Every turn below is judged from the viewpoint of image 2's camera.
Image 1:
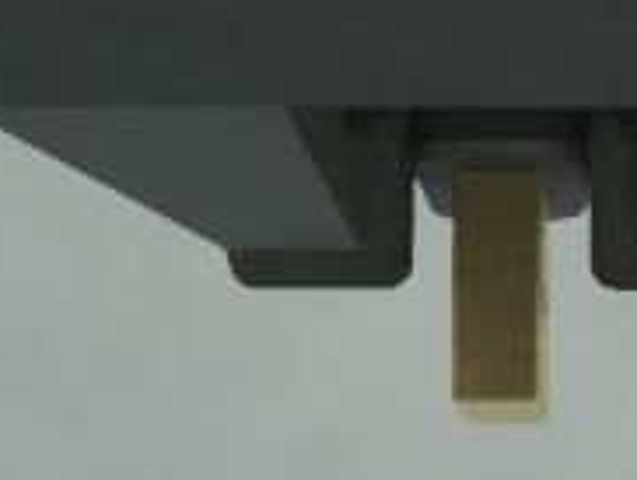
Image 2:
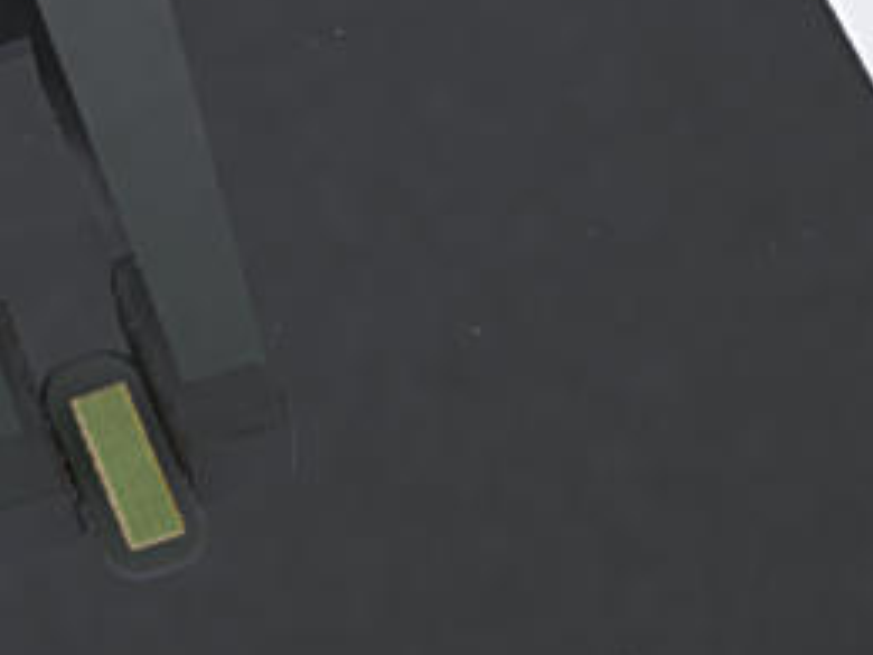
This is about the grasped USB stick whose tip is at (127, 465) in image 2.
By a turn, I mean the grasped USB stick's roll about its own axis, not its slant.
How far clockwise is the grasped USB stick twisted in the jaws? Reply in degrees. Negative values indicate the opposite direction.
-2
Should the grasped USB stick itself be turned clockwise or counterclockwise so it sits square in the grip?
Clockwise
